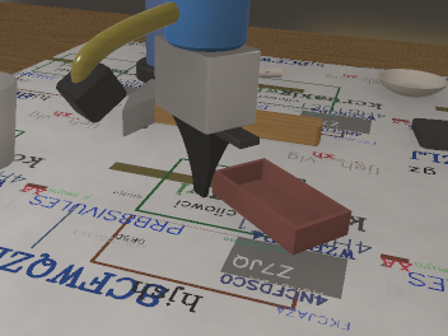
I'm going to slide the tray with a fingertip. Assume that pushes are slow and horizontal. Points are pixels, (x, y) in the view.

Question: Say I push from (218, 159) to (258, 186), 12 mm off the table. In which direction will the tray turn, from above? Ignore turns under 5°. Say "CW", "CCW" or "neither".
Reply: neither
